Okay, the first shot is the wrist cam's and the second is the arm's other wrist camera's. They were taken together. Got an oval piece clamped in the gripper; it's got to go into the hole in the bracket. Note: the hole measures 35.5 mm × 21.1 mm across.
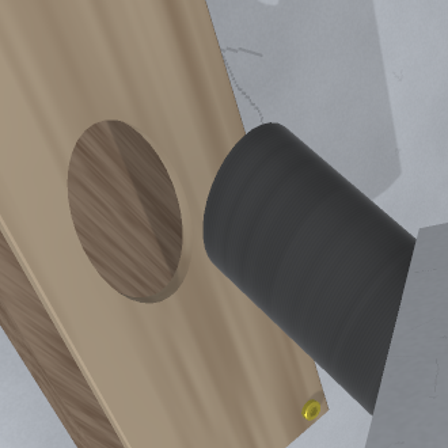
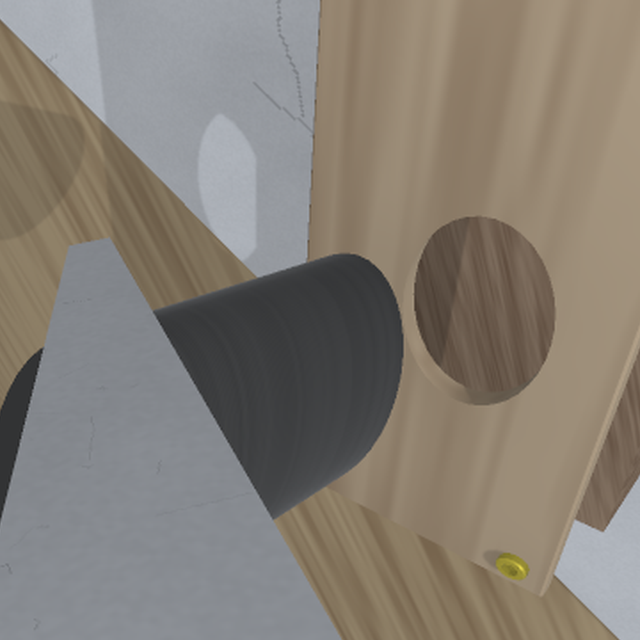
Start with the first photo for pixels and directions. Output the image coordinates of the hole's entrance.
(134, 217)
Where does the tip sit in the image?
(251, 203)
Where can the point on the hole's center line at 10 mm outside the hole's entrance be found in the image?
(166, 233)
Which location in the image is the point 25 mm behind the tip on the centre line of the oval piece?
(361, 302)
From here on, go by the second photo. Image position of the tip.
(326, 372)
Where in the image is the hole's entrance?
(474, 317)
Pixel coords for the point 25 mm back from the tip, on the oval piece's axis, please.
(235, 415)
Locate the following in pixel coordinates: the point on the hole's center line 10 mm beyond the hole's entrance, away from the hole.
(439, 359)
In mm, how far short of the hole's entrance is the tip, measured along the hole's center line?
19 mm
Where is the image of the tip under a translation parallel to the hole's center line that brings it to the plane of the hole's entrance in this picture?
(393, 296)
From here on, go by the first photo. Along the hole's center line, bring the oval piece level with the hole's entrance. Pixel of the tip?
(186, 176)
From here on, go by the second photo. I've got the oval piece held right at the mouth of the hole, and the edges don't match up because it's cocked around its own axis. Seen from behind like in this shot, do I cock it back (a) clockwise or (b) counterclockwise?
a
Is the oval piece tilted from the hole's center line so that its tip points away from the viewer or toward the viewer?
away
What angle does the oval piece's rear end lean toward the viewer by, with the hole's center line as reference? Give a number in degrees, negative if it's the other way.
26
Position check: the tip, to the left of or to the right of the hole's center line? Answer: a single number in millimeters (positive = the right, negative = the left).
-11
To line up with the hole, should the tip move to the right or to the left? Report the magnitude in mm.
right, 11 mm
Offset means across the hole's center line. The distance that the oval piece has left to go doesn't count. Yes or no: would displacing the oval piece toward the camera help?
Yes
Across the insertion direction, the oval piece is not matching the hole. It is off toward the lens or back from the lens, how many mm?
Back from the lens, 6 mm.
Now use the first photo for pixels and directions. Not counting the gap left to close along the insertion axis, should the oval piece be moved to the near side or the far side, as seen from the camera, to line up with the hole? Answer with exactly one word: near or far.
near
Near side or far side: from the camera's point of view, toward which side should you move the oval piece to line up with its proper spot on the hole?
Near side
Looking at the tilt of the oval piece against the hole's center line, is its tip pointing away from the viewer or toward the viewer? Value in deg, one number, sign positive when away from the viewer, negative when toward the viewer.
-22
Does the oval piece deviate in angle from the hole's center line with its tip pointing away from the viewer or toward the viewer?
toward
